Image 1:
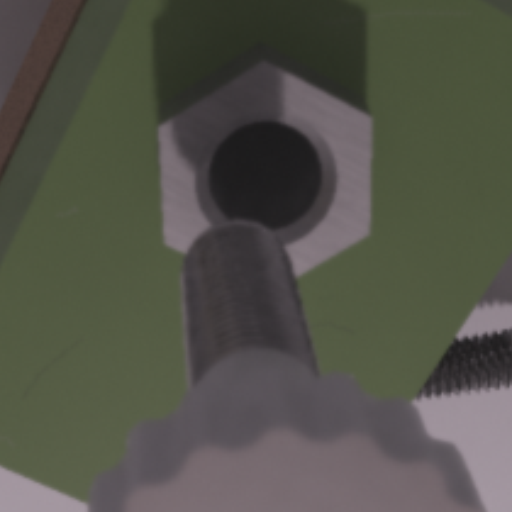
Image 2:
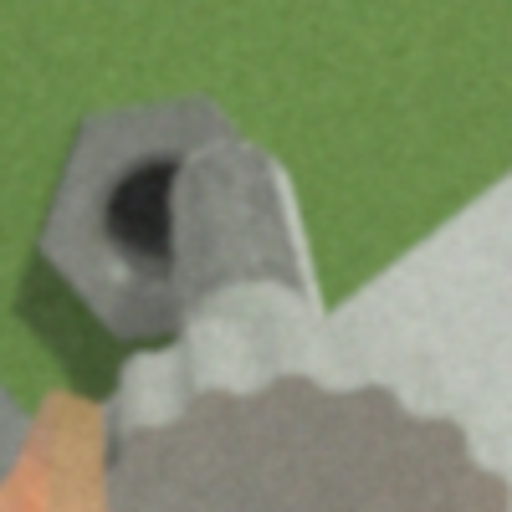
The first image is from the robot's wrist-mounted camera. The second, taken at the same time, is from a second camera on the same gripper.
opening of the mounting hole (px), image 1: (266, 181)
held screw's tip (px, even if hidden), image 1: (236, 272)
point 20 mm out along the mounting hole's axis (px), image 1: (274, 232)
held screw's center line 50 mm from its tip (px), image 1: (257, 405)
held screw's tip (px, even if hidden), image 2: (230, 198)
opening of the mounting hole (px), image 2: (165, 225)
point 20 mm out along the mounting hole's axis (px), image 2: (173, 263)
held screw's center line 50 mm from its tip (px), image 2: (252, 345)
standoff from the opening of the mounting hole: 11.9 mm
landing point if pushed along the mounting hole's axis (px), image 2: (222, 178)
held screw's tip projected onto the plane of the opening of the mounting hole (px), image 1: (233, 240)
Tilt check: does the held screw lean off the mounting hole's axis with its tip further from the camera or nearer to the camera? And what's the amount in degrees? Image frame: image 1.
further, 5.0°
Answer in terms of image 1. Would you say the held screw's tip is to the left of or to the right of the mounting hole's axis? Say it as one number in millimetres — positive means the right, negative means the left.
-5.9
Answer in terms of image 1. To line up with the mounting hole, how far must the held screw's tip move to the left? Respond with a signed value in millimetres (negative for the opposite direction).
-5.9
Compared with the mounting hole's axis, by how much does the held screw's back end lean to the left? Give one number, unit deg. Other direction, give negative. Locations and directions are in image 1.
-1.0
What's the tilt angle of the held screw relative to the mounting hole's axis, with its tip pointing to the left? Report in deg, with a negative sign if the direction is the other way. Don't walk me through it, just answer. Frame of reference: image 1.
+1.0
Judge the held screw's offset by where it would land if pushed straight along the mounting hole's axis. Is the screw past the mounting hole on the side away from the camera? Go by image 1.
Yes
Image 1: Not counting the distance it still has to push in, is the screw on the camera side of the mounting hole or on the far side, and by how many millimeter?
On the far side, 8.2 mm.
